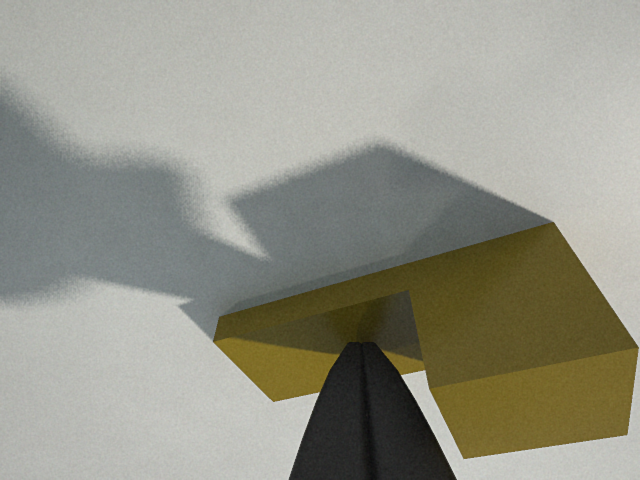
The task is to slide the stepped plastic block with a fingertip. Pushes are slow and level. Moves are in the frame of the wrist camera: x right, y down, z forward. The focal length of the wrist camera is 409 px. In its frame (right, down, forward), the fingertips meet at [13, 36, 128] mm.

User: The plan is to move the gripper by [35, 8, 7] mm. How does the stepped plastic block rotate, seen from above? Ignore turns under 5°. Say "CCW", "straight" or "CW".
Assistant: CCW

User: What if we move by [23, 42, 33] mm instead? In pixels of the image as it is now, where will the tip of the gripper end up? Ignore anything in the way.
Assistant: [410, 436]

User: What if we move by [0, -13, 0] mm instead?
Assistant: [360, 310]

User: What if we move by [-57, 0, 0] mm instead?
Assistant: [179, 353]
